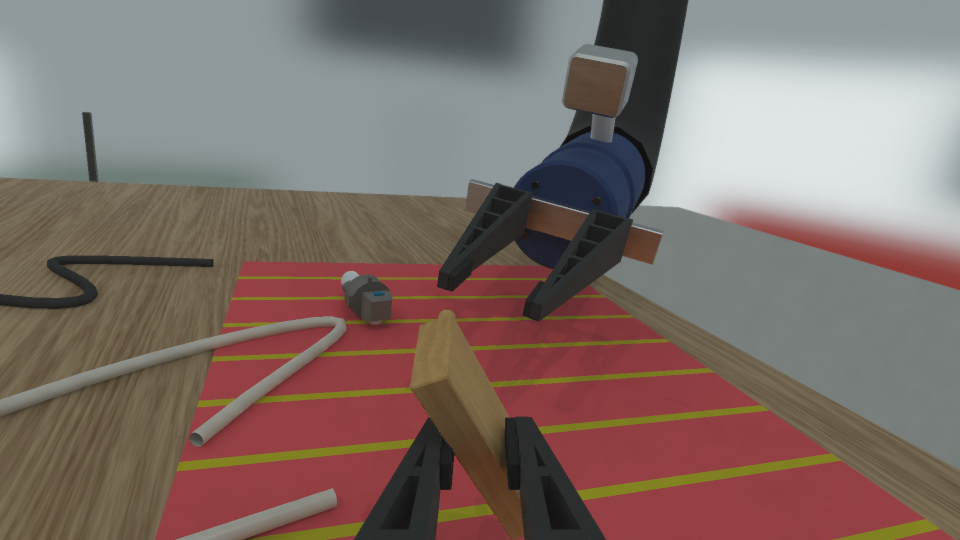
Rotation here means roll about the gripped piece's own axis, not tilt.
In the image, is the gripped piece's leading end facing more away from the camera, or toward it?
away
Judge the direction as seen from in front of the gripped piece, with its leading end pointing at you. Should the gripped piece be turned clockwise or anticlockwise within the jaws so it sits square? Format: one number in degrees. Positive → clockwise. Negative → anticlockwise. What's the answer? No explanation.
-23
